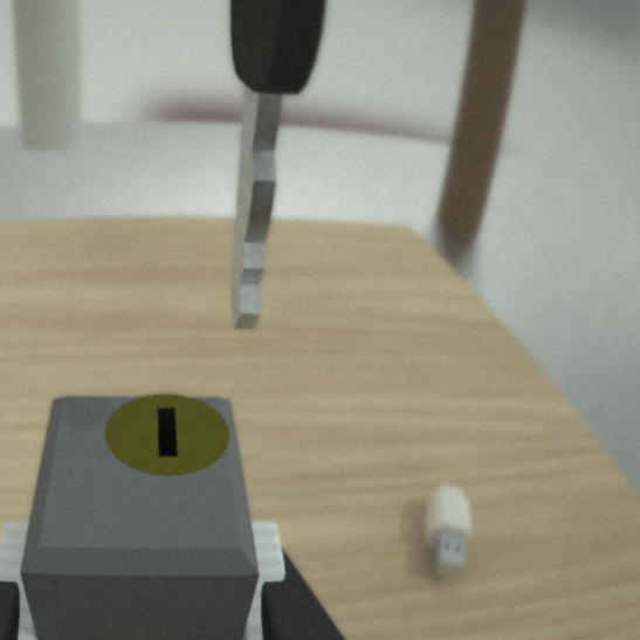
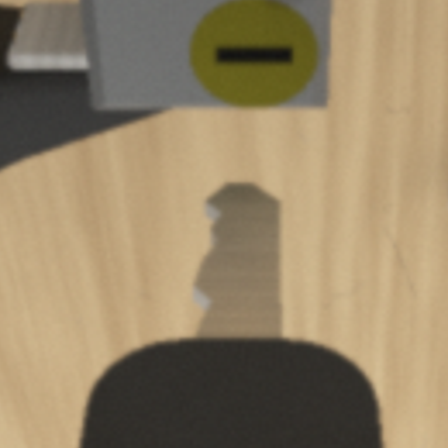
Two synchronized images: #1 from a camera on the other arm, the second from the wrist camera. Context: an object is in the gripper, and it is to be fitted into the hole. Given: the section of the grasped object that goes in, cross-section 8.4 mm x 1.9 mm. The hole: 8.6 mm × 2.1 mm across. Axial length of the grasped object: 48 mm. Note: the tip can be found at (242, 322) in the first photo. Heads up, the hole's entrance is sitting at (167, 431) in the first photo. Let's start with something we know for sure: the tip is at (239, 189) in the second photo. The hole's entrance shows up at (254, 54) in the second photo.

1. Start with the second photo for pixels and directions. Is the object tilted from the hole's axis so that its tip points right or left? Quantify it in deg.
0 degrees
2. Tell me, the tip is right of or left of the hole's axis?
left
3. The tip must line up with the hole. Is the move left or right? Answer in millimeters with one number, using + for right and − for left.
1.2
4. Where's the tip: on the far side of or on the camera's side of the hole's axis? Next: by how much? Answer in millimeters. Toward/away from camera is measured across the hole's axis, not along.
7.0 mm to the far side
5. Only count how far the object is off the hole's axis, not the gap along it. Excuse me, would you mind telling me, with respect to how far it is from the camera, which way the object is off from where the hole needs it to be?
Too far from the camera
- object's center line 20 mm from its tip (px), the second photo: (235, 325)
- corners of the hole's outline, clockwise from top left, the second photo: (214, 46), (293, 46), (292, 63), (215, 63)
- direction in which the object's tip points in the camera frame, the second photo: [-0.01, -0.65, 0.76]
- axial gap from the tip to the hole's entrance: 15.2 mm
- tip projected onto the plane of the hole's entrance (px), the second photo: (242, 107)
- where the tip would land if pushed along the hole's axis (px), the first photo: (228, 439)
